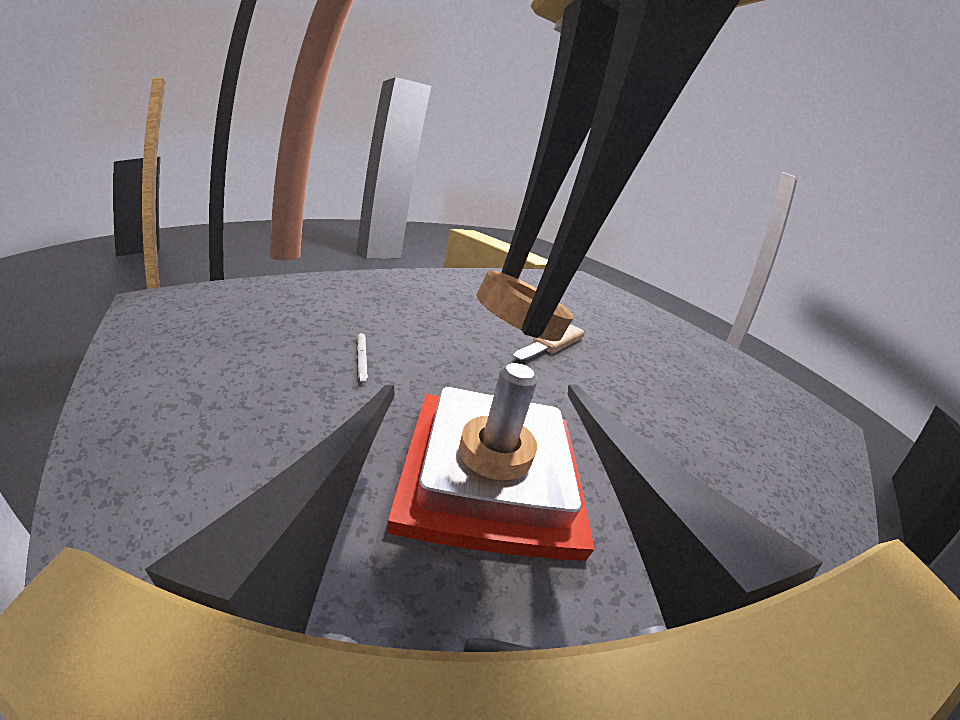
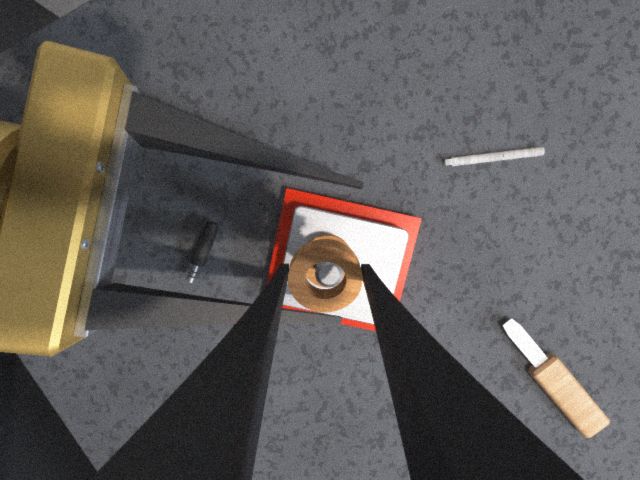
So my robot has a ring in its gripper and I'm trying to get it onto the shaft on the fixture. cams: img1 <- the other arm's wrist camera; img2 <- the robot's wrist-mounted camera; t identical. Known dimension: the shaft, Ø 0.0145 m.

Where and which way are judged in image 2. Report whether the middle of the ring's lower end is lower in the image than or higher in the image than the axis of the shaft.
higher
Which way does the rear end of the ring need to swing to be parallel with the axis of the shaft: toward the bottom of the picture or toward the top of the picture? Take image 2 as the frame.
up
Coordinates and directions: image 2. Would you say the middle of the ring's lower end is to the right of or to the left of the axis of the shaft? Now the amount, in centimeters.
left, 0.2 cm
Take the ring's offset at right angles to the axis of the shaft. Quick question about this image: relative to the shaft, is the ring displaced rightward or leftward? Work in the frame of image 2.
It's displaced leftward.
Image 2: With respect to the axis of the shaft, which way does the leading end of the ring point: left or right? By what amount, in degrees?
0 degrees
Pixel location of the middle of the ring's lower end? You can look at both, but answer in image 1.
(519, 315)
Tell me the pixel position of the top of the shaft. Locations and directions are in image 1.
(520, 370)
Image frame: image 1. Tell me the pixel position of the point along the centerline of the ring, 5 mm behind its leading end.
(526, 302)
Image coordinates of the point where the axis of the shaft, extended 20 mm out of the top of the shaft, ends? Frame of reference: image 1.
(534, 320)
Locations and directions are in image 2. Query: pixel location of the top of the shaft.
(329, 274)
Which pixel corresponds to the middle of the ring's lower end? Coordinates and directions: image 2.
(324, 271)
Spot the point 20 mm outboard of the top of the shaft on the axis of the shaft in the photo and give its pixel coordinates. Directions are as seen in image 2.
(330, 285)
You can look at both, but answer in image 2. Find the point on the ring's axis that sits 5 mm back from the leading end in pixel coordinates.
(325, 276)
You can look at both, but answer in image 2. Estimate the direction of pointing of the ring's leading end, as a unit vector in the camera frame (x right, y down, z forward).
[0.00, -0.38, 0.92]
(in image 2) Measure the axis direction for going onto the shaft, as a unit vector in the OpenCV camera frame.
[0.00, -0.14, 0.99]
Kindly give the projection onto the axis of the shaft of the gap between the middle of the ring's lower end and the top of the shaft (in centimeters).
2.2 cm
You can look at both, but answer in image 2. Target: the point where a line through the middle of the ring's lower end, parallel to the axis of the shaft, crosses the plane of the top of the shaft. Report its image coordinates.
(324, 261)
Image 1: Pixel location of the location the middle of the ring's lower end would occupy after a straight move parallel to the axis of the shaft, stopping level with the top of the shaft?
(504, 372)
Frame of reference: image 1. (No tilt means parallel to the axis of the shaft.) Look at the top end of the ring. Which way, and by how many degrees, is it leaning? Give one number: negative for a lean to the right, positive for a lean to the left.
-13°
